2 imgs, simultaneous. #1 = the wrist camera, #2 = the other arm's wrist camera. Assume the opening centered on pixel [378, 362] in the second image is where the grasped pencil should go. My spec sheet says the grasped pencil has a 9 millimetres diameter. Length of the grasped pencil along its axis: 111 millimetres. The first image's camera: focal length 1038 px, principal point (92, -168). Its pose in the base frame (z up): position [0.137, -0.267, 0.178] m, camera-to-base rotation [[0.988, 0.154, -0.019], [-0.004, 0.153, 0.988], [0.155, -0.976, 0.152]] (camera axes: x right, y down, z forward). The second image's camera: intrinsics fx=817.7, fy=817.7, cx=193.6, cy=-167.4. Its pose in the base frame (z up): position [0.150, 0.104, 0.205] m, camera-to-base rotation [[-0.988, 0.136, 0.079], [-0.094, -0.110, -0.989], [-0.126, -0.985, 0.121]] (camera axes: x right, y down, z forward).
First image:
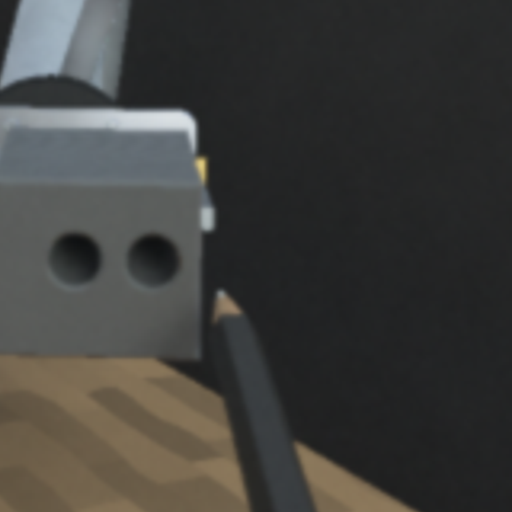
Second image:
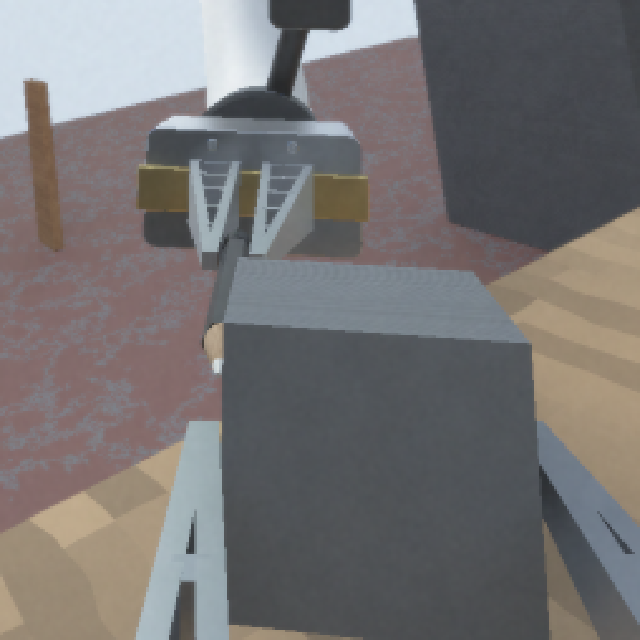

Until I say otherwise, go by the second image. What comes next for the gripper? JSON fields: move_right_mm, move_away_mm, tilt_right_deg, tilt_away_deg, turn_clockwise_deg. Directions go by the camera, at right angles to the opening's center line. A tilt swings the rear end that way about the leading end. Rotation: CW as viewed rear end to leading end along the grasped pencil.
{"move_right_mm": 28.5, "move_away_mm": -3.9, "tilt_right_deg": 2, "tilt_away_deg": -1, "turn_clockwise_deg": 0}
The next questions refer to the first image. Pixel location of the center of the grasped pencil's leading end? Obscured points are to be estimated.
(220, 292)
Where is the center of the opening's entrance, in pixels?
(74, 261)
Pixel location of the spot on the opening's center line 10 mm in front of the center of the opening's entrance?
(72, 282)
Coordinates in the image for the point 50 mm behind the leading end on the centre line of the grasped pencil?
(265, 448)
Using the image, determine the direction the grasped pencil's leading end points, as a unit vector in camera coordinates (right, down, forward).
[-0.01, -0.01, 1.00]
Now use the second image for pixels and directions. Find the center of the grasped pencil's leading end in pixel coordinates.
(217, 375)
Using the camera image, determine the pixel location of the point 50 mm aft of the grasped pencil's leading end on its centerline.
(229, 299)
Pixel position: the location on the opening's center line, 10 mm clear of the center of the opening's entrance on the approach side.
(372, 342)
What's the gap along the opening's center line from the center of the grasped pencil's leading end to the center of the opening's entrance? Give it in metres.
0.002 m
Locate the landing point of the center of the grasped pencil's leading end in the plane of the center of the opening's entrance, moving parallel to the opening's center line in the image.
(216, 379)
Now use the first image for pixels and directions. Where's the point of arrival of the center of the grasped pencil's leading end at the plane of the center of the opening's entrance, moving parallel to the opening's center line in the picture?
(219, 288)
